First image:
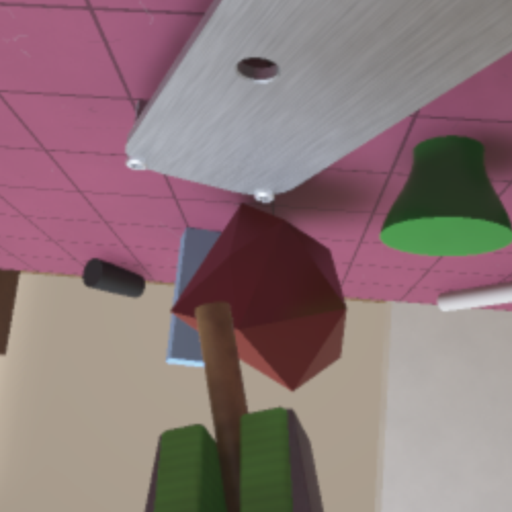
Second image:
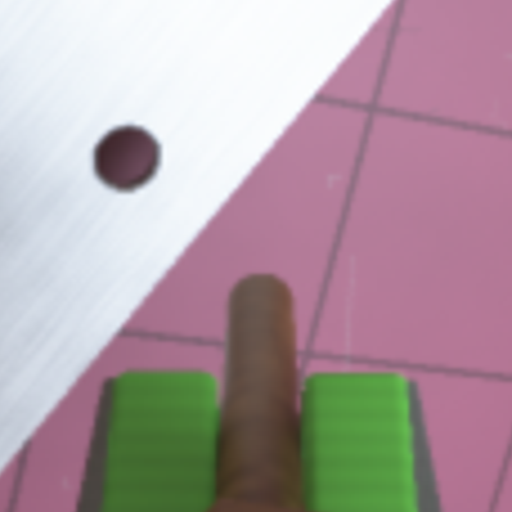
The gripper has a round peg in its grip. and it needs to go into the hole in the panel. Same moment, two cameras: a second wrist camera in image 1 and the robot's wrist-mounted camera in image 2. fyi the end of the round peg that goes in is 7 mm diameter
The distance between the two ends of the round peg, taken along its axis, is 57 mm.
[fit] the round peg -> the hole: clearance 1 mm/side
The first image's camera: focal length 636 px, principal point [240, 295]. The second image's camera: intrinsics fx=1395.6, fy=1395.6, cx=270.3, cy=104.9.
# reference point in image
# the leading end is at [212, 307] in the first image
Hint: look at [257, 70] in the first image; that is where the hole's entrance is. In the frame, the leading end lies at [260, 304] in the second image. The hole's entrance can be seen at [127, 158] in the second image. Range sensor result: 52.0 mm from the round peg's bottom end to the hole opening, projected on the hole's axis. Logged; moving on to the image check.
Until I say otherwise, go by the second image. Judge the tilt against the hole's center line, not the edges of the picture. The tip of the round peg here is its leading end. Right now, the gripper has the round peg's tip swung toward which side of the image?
Right
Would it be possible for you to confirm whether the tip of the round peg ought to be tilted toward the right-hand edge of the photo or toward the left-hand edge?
It ought to be tilted toward the left-hand edge.
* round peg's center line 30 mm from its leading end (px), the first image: [237, 460]
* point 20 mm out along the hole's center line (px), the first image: [248, 157]
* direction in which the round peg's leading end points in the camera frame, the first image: [-0.17, -0.95, 0.28]
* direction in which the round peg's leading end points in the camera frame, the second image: [0.00, -0.27, 0.96]
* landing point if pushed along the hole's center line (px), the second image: [158, 157]
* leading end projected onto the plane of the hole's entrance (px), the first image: [238, 71]
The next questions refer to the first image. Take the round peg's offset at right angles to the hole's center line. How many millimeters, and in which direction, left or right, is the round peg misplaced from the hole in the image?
4 mm, left
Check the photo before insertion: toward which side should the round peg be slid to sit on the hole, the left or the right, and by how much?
The right, 4 mm
